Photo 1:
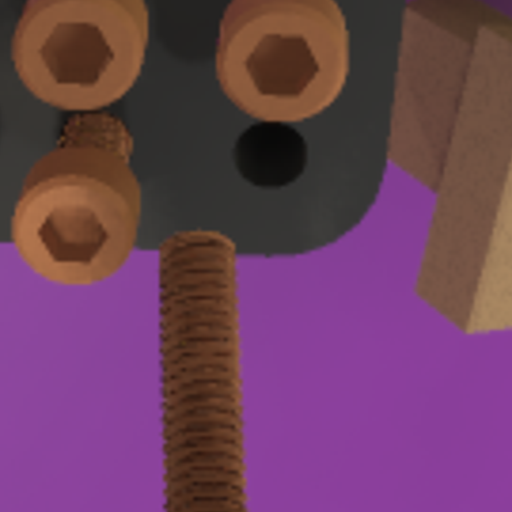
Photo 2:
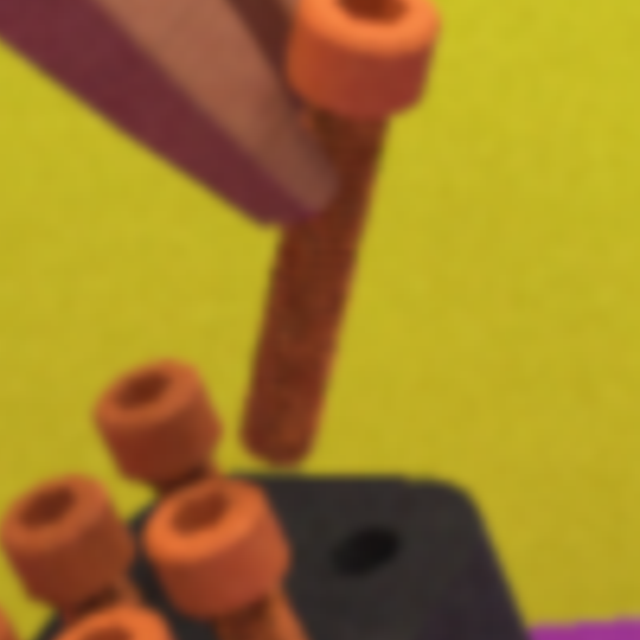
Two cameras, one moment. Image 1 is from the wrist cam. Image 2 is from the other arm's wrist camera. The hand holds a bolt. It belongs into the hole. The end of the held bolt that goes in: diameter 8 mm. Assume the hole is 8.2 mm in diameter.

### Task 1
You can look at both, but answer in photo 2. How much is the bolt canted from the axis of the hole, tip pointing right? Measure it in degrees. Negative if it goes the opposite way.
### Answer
-26

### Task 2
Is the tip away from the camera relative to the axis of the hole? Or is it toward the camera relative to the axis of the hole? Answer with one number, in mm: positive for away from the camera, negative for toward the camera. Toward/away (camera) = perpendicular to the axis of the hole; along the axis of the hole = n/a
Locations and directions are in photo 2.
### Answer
-6.1

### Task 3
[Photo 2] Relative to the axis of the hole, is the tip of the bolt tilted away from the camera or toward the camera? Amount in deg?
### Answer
Away, 18 degrees

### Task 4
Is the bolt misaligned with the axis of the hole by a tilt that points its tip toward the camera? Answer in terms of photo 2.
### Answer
No
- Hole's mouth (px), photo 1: [270, 154]
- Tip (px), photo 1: [197, 249]
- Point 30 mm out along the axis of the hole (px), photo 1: [265, 287]
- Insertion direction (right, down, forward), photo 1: [-0.06, -0.62, 0.78]
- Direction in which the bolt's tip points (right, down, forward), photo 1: [-0.09, -0.93, 0.35]
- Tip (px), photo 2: [276, 442]
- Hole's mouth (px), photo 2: [364, 551]
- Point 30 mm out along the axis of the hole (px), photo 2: [262, 323]
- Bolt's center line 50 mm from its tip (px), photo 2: [365, 33]
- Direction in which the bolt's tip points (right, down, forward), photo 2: [-0.16, 0.59, 0.79]
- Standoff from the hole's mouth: 20.4 mm
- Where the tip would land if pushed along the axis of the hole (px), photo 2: [345, 595]
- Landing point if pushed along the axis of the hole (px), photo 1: [207, 162]

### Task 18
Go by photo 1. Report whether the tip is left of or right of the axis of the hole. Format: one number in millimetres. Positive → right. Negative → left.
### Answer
-6.9

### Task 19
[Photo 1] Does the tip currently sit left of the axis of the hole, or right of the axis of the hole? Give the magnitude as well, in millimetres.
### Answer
Left, 6.9 mm
